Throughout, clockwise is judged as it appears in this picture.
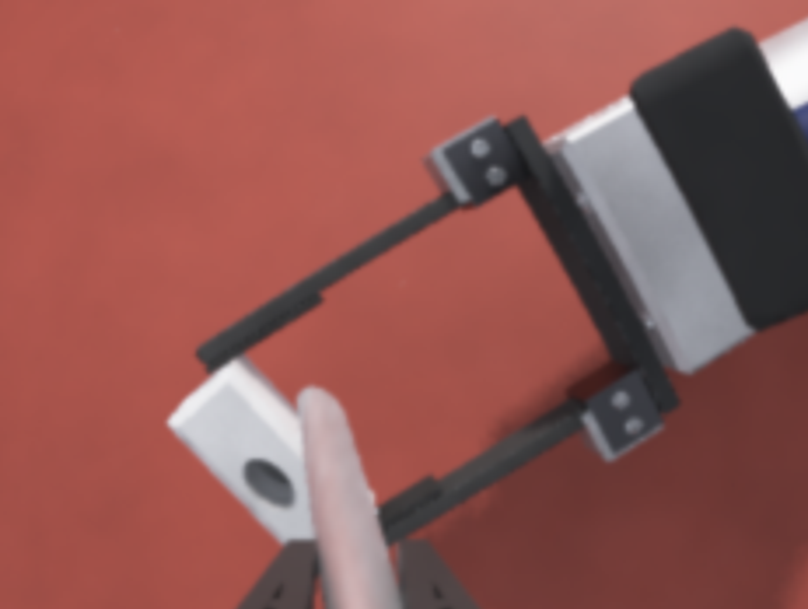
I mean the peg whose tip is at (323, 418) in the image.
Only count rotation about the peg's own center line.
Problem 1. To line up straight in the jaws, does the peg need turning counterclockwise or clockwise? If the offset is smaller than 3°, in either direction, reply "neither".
Clockwise
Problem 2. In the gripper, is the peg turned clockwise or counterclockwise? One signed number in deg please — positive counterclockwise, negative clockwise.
31
